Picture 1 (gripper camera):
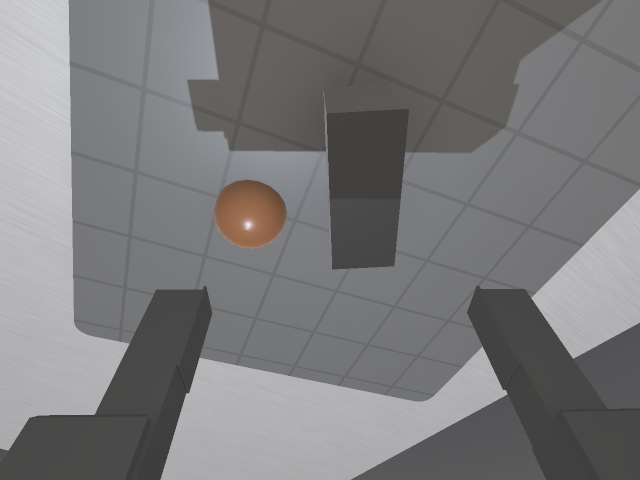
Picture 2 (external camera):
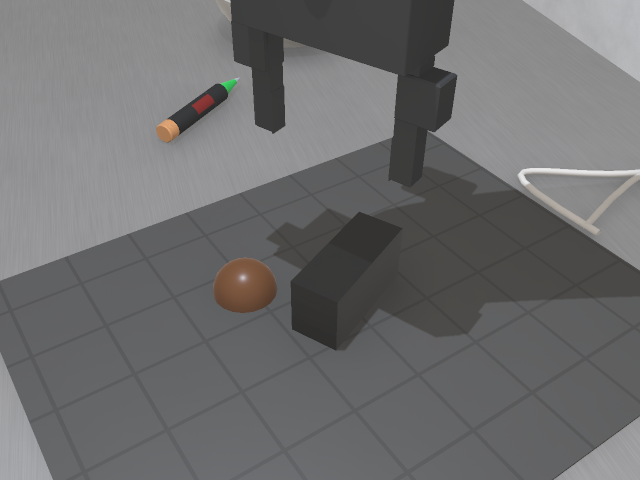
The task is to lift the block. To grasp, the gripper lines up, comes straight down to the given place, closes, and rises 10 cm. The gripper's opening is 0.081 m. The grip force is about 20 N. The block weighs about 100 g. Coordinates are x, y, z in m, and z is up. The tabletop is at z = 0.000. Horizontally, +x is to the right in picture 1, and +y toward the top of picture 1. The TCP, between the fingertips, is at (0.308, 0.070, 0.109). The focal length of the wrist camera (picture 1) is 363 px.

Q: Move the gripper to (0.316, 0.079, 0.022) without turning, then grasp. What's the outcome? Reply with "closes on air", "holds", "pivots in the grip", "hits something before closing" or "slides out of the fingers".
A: holds

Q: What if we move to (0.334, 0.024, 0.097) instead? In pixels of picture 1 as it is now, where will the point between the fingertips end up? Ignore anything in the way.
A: (398, 356)

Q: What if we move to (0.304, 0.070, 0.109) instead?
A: (327, 299)

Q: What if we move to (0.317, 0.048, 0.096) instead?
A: (362, 317)

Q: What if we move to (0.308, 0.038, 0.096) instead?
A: (336, 334)
